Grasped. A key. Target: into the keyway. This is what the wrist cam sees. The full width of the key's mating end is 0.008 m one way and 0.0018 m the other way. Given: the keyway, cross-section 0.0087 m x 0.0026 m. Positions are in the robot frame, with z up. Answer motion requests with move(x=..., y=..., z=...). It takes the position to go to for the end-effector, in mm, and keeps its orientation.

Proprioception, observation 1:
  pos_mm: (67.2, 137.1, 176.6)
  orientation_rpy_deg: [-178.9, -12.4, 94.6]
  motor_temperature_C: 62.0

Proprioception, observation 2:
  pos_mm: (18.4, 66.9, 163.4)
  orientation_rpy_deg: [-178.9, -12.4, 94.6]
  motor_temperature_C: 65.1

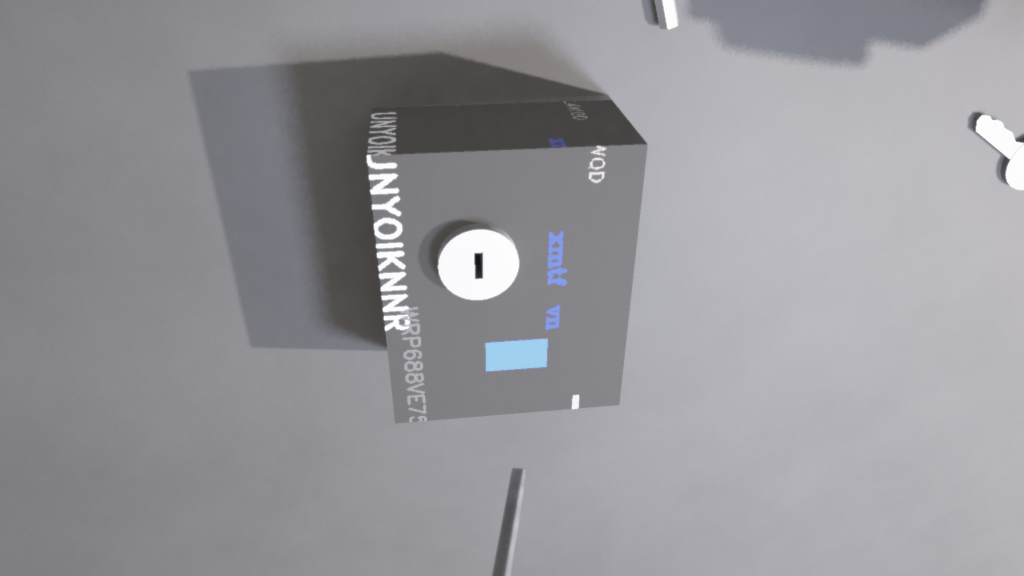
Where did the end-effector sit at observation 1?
(67.2, 137.1, 176.6)
